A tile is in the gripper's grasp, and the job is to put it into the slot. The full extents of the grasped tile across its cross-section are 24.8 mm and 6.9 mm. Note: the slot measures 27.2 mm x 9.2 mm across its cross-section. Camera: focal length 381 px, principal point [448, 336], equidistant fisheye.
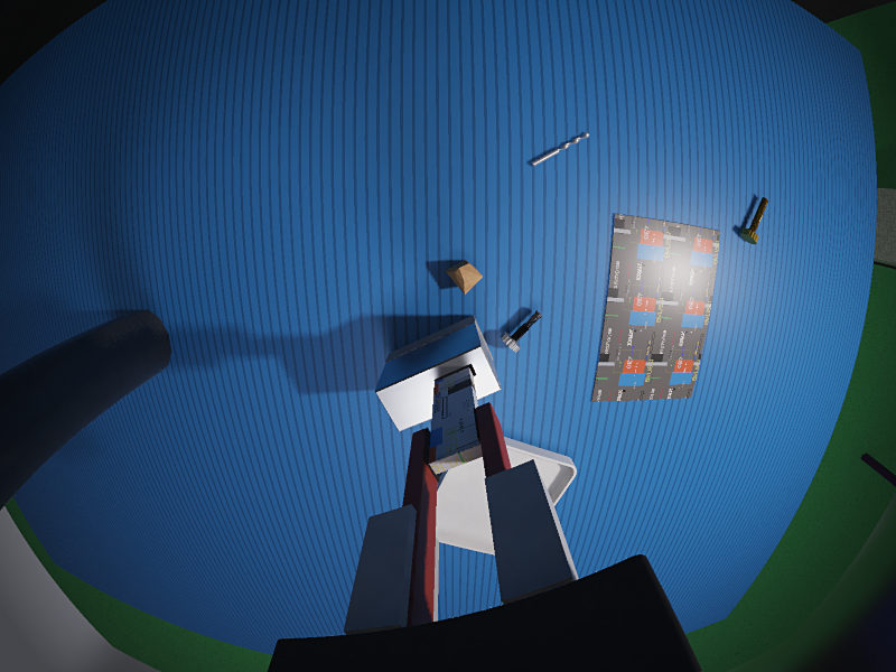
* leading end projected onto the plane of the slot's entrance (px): [453, 378]
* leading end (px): [453, 379]
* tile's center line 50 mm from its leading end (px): [455, 417]
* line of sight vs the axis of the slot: 24°

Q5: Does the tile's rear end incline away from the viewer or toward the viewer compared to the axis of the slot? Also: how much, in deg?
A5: 0°

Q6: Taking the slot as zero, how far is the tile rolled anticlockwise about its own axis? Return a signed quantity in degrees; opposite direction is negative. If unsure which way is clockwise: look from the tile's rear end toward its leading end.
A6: 0
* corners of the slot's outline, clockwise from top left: [433, 379], [471, 363], [477, 375], [439, 391]
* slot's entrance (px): [455, 377]
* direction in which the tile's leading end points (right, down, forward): [-0.01, -0.30, 0.95]
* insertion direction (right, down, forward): [-0.01, -0.30, 0.96]
